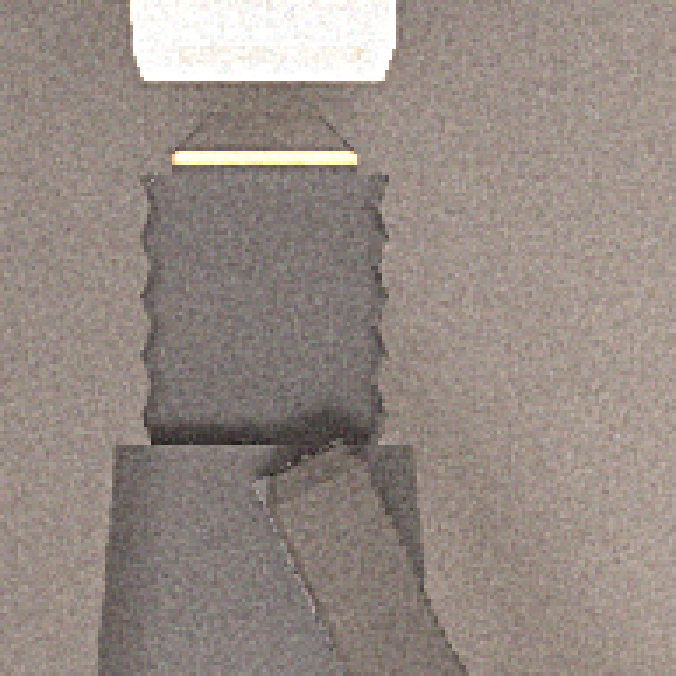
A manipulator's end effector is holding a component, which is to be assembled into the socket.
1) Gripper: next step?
It's lined up and straight, so push it straight in.
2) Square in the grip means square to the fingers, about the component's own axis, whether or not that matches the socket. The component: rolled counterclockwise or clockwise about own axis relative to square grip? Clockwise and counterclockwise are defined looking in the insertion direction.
Counterclockwise
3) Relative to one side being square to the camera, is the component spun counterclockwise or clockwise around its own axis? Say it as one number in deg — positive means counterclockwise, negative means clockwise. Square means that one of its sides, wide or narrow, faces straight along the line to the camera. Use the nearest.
0
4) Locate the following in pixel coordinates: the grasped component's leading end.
(264, 117)
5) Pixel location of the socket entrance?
(263, 60)
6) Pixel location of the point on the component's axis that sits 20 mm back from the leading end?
(264, 345)
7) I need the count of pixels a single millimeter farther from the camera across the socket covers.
3.1
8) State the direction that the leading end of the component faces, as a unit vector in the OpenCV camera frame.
[0.00, -1.00, -0.07]
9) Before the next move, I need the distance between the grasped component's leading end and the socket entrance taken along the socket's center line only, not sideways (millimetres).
5
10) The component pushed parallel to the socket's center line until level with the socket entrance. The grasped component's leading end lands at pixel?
(264, 60)
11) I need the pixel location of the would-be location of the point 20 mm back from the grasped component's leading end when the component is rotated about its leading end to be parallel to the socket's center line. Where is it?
(264, 345)
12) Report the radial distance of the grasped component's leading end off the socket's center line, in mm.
0
